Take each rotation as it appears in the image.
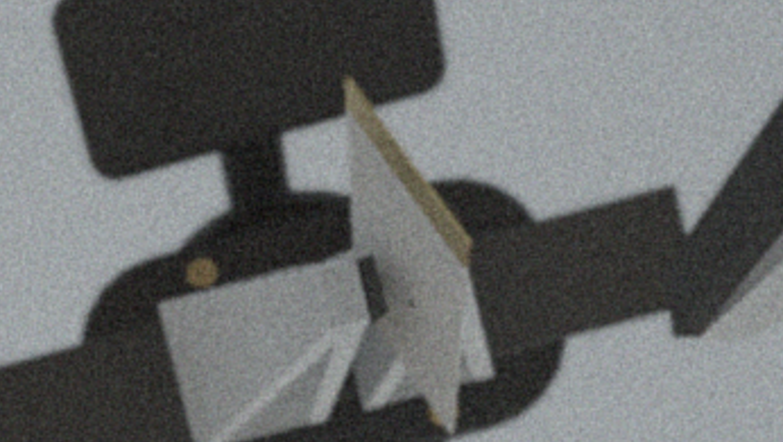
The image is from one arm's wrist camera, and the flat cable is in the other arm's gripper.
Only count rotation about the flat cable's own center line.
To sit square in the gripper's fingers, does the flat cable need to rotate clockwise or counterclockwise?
clockwise
